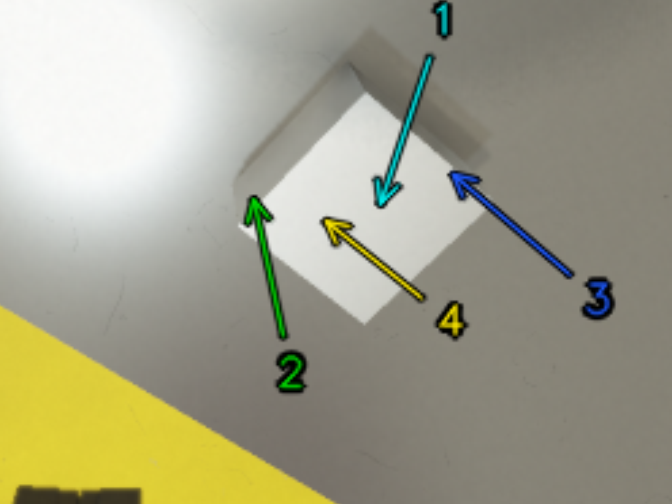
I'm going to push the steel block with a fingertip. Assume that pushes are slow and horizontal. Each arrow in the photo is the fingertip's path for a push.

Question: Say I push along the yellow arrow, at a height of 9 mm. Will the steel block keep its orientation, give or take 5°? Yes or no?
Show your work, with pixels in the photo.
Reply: The push goes from (421, 297) to (326, 221).
In the photo, it goes mostly left.
The center of mass is at (355, 193). Projected to the push's height, it's at (352, 185).
The push's line passes below the center of mass.
Pushing left, below the center of mass, turns it clockwise.
Answer: No
